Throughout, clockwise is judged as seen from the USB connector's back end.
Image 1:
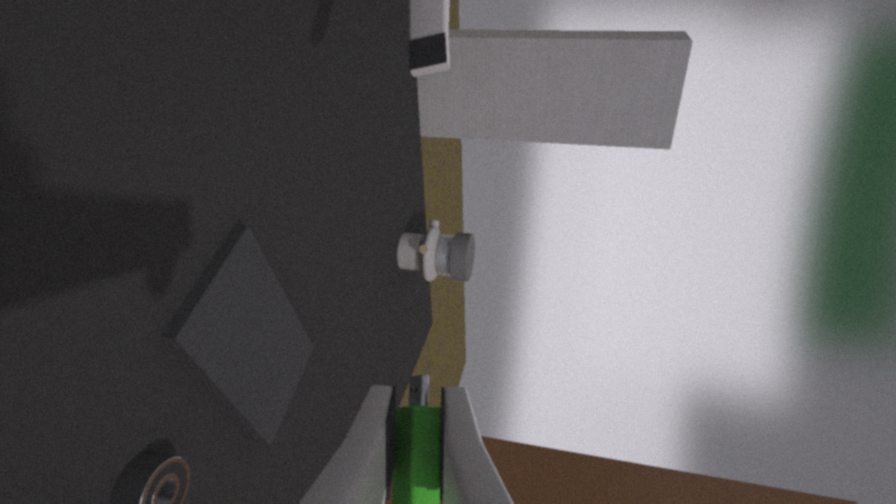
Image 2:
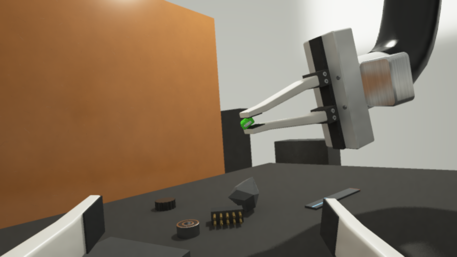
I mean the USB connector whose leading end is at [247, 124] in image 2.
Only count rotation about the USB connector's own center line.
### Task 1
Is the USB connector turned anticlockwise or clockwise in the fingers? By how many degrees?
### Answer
Clockwise, 23°

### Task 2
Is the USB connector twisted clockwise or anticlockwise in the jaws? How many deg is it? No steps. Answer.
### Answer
Clockwise, 23°
